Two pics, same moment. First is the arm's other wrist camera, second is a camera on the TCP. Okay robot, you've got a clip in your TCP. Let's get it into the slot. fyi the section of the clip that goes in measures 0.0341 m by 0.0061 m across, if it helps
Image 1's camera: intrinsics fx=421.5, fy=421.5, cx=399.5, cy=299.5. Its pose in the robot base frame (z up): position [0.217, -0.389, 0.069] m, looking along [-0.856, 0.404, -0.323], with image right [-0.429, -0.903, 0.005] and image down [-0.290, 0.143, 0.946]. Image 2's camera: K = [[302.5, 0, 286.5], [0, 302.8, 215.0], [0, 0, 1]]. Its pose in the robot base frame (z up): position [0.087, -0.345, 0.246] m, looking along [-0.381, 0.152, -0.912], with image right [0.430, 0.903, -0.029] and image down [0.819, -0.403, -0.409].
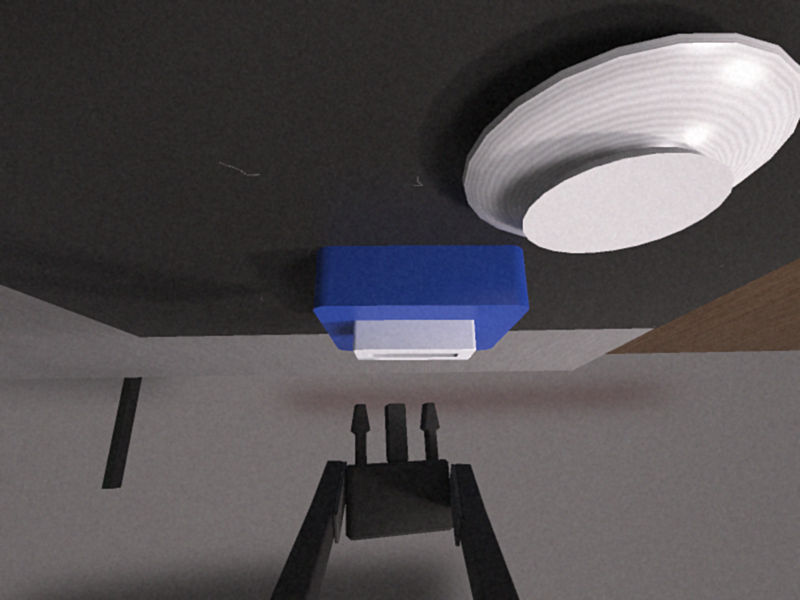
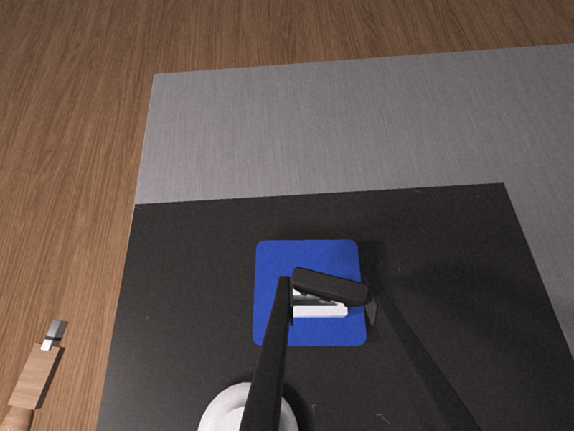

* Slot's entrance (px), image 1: (413, 355)
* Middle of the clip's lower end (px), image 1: (394, 404)
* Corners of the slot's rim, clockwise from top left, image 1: (368, 353), (459, 353), (456, 357), (370, 357)
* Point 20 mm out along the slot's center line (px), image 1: (414, 406)
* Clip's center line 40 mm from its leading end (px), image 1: (400, 519)
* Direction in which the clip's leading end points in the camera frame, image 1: [-0.05, -0.94, 0.34]
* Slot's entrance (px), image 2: (312, 300)
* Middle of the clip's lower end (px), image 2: (325, 296)
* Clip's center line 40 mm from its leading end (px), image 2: (329, 285)
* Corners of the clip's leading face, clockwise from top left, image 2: (303, 285), (351, 298), (349, 308), (300, 294)
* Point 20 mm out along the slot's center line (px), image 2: (313, 295)
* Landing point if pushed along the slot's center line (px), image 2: (323, 301)
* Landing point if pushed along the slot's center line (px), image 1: (394, 355)
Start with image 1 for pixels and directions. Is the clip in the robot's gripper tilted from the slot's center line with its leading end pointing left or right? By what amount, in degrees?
Left, 3°
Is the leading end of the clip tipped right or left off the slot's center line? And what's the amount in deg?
Left, 3°
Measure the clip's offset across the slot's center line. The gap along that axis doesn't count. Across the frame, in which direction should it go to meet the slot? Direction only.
right
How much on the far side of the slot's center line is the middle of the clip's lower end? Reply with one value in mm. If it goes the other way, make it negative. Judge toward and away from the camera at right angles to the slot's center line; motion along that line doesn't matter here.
-1
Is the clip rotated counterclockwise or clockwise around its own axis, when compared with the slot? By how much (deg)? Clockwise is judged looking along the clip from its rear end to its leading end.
Clockwise, 16°
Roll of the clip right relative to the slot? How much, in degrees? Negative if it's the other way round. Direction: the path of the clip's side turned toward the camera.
16
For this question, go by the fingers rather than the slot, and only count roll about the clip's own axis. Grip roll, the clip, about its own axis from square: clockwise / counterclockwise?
Clockwise
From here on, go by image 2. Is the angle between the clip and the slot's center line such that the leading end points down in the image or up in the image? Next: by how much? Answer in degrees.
Up, 1°
